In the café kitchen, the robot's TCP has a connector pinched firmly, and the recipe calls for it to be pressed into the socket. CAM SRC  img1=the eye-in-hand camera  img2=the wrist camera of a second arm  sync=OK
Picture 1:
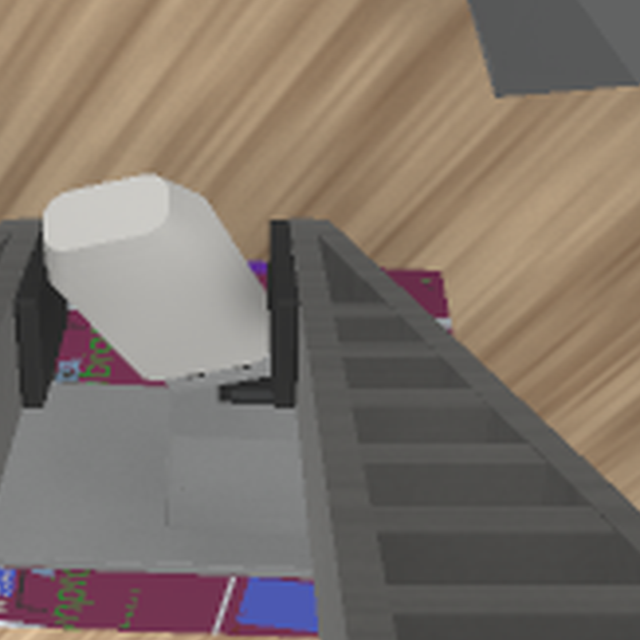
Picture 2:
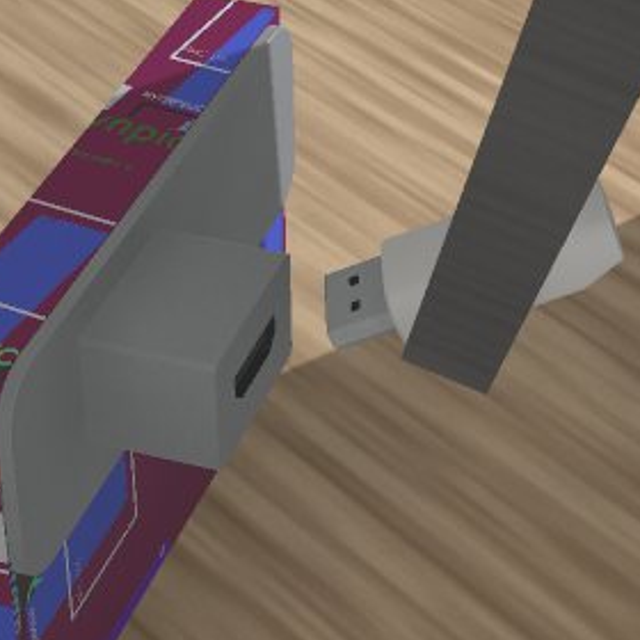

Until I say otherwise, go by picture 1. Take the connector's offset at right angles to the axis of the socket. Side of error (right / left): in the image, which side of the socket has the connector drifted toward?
Left
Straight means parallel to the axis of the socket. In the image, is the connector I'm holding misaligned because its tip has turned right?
Yes
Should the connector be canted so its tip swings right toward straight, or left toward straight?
Left
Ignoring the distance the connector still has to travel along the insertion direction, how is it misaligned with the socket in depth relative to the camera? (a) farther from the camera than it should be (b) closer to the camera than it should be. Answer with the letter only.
b
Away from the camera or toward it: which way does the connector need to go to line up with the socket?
away
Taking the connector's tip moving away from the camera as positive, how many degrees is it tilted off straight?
24°
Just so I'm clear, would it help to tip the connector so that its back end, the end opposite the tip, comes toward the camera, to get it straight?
No
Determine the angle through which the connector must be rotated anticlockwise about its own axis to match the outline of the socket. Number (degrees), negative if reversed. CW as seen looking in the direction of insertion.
0
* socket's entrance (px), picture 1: (273, 391)
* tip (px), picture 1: (228, 367)
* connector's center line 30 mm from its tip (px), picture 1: (141, 257)
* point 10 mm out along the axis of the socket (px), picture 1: (279, 336)
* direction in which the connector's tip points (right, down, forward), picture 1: [0.31, 0.43, 0.85]
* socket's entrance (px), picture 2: (255, 360)
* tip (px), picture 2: (330, 316)
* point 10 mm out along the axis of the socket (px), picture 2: (326, 375)
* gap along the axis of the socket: 8.4 mm
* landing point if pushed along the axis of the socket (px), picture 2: (272, 304)
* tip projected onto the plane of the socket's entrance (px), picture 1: (224, 413)
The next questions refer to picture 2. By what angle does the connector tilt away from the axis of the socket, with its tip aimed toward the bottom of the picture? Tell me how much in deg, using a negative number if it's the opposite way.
30
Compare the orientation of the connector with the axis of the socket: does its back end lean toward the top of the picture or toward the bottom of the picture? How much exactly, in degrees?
up, 30 deg
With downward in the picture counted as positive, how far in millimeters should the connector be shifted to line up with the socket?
+7.7 mm
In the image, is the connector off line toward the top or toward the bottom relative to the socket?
Toward the top
